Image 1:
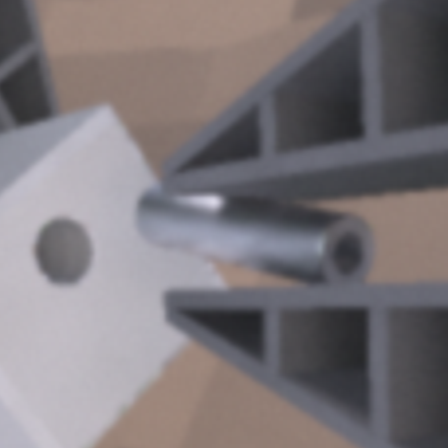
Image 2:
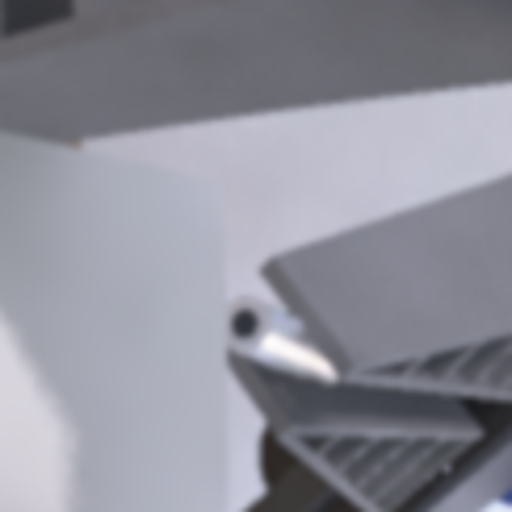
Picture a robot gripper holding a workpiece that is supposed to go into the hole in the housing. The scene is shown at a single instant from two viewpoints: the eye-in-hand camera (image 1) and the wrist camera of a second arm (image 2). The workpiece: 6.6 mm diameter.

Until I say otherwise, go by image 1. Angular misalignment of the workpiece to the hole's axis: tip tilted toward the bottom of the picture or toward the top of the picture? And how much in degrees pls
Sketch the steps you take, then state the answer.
Tip at (162, 214)
20 mm back along its center line: (289, 241)
If it were straight, that would be at (294, 198)
The difference has a component of 41.7 px toward the bottom of the picture
At about 11.38 px/mm, that's 41.7 / 11.38 = 3.7 mm
Its back end leans asin(3.7 / 20) = 11° that way, so its tip points toward the top of the picture
So: up, 11°

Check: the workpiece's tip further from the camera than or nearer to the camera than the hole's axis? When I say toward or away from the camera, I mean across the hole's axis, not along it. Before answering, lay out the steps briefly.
Image 1: tip at (162, 214), hole at (66, 251)
Image 2: tip at (244, 324), hole at (157, 351)
Let g be the gap along the axis, d the offset away from image 1's camera, and s the offset downward in image 1
s ≈ -2.9 mm
In image 1 it looks 10.0 mm out along the axis: 0.51 g + 0.86 d + 0.02 s = 10.0
In image 2 it looks 9.9 mm out along the axis: 0.58 g - 0.49 d - 0.66 s = 9.9
Solving: g = 15.8 mm, d = 2.4 mm
So: further

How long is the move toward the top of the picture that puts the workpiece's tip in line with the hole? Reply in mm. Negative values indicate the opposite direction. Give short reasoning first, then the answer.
Tip at (162, 214), hole at (66, 251)
Gap along the axis ≈ 15.9 mm
Pushed straight in, it lands at (81, 224)
Its miss has a component of 25.4 px toward the top of the picture
Scale that way ≈ 8.85 px/mm
Offset = 25.4 / 8.85 = 2.9 mm
So: -2.9

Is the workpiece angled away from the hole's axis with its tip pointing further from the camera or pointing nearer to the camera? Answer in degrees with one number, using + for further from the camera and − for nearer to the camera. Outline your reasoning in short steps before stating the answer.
If it were straight, the workpiece would be seen about 36° from end-on
It's seen about 35° from end-on
Its back end leans 36 - 35 = 1° nearer to the camera, so its tip points further from the camera
So: 1
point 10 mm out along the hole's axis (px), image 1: (114, 247)
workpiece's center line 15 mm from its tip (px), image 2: (291, 345)
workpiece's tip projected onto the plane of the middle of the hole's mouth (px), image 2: (166, 317)

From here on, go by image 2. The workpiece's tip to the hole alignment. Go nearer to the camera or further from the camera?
further

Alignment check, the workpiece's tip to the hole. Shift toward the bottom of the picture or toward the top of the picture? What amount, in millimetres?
down, 3.6 mm

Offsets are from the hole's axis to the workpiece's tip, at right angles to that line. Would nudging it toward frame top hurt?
Yes

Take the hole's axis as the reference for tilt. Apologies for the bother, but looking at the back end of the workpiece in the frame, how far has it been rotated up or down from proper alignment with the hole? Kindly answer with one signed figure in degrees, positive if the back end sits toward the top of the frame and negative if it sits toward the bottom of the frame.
-8°

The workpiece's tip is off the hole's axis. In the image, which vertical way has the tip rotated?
Up
